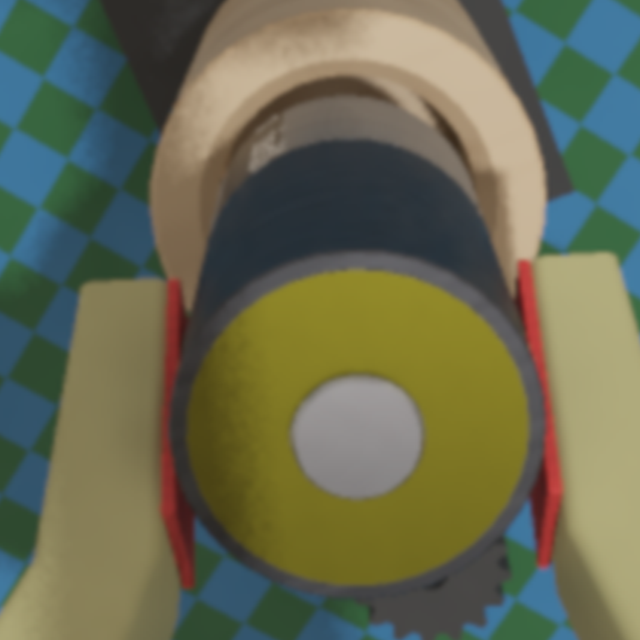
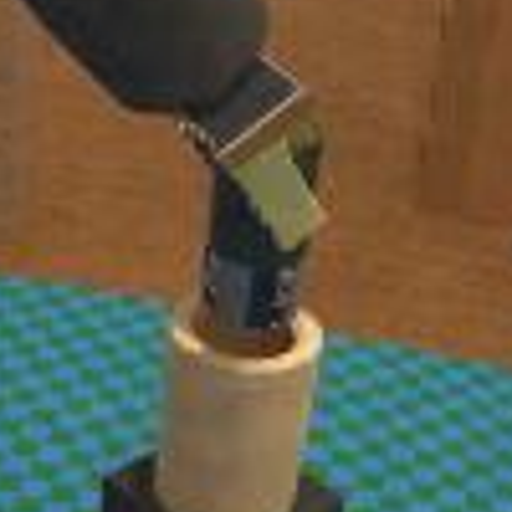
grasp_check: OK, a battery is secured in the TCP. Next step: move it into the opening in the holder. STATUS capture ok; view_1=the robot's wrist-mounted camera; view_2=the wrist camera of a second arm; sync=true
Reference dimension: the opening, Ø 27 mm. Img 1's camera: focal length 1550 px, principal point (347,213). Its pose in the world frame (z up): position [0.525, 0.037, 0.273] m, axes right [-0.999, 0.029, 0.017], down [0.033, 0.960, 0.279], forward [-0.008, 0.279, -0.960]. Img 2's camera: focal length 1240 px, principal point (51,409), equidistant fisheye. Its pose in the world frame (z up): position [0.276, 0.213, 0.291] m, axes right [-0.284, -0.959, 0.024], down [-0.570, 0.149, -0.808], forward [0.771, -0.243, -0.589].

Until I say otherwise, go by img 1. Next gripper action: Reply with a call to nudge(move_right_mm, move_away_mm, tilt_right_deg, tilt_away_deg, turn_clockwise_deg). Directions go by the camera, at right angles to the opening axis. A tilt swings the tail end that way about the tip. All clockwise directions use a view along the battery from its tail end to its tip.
nudge(0.3, 0.2, 0, 0, 0)
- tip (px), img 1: (346,223)
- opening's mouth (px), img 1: (348,206)
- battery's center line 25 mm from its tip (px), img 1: (351,308)
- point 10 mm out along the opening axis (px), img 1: (350,234)
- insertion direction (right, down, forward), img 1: [-0.02, -0.28, 0.96]
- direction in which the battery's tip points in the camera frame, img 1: [-0.02, -0.28, 0.96]
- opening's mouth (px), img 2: (246,326)
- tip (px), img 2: (249,303)
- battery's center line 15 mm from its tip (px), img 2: (256,253)
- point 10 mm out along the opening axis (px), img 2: (250,294)
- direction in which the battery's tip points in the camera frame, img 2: [-0.02, 0.81, 0.59]
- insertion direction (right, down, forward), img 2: [-0.02, 0.81, 0.59]
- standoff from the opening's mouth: 7 mm
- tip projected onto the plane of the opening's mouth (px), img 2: (246,325)
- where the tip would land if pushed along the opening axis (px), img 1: (345,204)
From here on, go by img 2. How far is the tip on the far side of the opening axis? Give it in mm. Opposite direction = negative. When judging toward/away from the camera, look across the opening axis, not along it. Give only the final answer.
0
